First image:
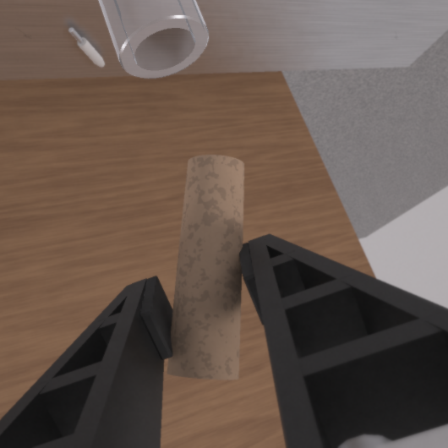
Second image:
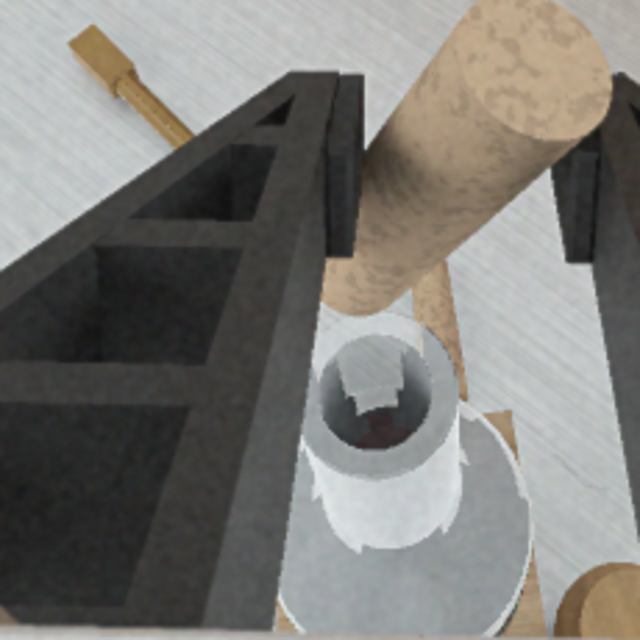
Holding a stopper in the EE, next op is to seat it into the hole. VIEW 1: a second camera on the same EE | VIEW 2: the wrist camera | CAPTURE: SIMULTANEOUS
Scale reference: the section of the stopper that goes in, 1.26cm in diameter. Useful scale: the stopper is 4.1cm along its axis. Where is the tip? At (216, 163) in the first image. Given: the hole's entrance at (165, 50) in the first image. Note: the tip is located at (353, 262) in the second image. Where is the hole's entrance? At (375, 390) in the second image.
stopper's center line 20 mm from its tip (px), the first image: (209, 261)
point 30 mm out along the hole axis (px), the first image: (212, 175)
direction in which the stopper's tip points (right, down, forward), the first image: [0.07, -0.97, 0.22]
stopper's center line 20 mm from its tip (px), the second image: (429, 179)
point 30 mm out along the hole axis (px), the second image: (359, 301)
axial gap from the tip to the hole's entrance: 25.7 mm
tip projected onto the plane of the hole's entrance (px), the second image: (367, 342)
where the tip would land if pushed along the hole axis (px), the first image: (177, 61)
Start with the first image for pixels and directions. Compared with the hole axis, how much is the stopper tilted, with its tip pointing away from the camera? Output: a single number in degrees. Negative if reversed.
-4.0
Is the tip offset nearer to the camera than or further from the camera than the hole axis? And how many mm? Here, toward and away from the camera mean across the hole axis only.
5.5 mm further
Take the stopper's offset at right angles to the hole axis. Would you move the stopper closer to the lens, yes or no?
Yes
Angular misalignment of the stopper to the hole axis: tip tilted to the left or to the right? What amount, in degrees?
23.4° right
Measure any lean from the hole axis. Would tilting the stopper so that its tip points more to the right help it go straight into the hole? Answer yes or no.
no
